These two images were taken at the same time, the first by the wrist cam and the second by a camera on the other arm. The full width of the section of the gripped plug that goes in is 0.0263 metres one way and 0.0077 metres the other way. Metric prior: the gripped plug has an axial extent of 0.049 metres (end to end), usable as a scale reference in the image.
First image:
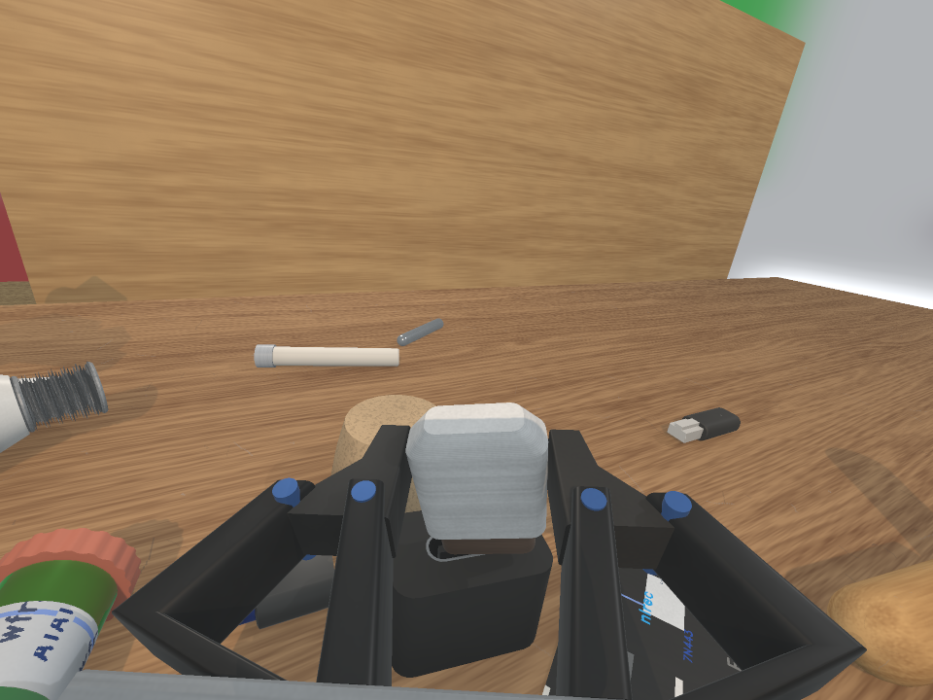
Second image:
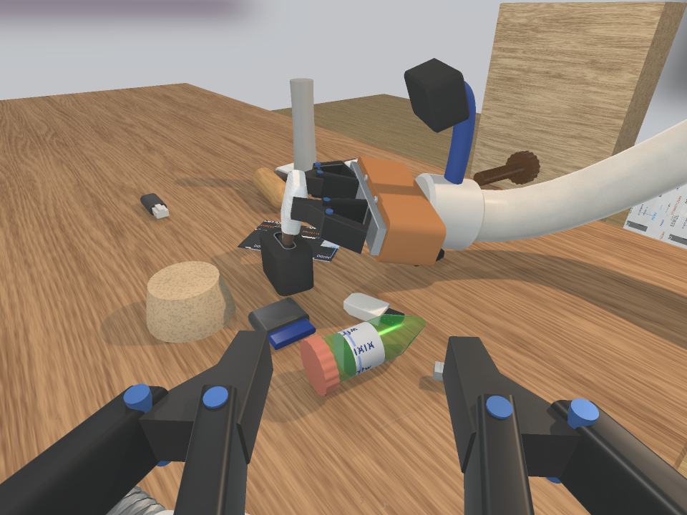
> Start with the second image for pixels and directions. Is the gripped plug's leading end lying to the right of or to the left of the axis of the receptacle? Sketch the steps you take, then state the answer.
Tip at (286, 234), receptacle at (284, 240)
Gap along the axis ≈ 2.8 mm
Pushed straight in, it lands at (287, 237)
Its miss has a component of 2.8 px to the right
Scale that way ≈ 1.35 px/mm
Offset = 2.8 / 1.35 = 2.1 mm
So: Right
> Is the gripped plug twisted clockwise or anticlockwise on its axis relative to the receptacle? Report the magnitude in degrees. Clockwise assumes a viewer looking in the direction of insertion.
Clockwise, 18°
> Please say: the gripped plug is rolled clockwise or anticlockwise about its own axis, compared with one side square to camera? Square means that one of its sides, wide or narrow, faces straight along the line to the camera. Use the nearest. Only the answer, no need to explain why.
Anticlockwise
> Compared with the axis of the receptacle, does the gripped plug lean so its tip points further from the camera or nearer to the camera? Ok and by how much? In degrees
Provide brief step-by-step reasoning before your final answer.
Tip at (286, 234)
30 mm back along its center line: (294, 201)
If it were straight, that would be at (284, 197)
The difference has a component of 2.9 px nearer to the camera
At about 0.56 px/mm, that's 2.9 / 0.56 = 5.2 mm
Its top leans asin(5.2 / 30) = 10° that way, so its tip points further from the camera
So: Further, 10°
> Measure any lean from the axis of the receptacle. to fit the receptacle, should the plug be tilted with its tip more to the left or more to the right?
right
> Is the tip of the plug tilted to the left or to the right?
The tip is tilted to the left.
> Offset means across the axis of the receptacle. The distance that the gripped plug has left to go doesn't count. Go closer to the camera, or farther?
Closer.
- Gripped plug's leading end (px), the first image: (488, 541)
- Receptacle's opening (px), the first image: (474, 541)
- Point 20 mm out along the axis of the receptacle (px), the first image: (481, 486)
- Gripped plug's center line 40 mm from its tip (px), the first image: (477, 445)
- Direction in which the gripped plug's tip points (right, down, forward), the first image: [0.10, 0.82, 0.57]
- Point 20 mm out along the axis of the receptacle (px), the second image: (282, 215)
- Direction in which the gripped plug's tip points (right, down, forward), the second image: [-0.26, 0.75, 0.61]
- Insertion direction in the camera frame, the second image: [-0.01, 0.86, 0.52]
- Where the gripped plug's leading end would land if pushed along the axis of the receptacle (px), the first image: (487, 548)
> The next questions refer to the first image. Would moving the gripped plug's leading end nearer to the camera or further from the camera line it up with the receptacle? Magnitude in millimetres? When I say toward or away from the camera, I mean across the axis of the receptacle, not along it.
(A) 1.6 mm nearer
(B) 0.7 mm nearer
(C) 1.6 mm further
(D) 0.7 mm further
C
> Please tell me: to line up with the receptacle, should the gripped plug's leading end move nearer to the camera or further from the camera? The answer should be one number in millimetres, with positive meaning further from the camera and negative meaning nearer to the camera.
1.6
